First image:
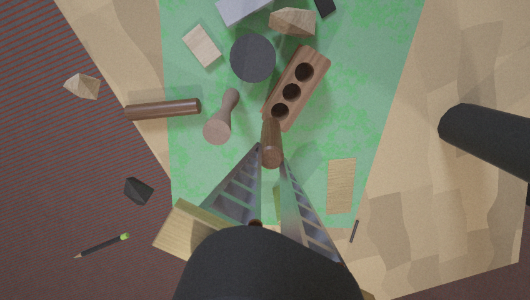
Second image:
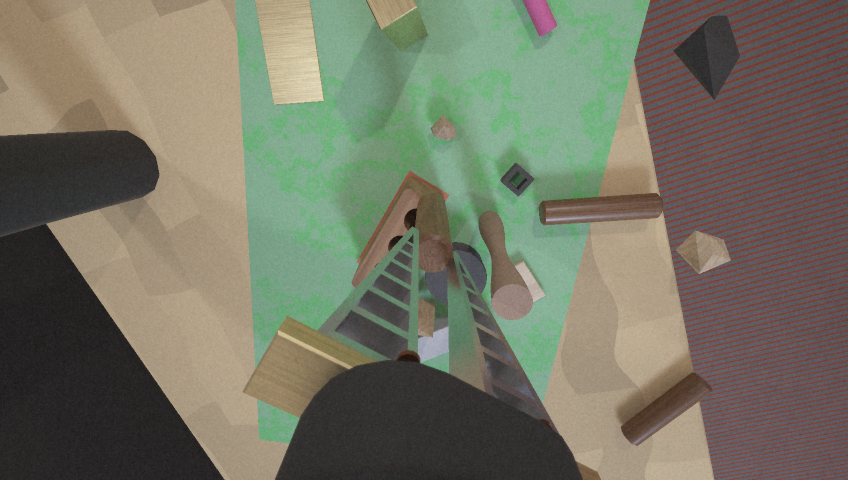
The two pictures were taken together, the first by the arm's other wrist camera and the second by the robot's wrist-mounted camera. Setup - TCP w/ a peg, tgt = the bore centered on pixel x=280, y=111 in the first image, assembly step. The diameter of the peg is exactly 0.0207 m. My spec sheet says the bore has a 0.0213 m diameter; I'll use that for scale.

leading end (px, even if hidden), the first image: (271, 125)
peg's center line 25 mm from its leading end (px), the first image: (271, 132)
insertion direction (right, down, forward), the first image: [0.01, -0.36, 0.93]
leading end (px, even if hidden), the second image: (431, 206)
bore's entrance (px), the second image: (417, 221)
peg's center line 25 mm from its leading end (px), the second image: (431, 216)
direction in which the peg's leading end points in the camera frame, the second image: [0.00, -0.34, 0.94]
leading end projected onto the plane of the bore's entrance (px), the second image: (431, 203)
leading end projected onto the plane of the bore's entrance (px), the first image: (270, 123)
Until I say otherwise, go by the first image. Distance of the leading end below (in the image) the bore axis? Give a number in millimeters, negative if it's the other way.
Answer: 14.4
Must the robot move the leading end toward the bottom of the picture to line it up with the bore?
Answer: no
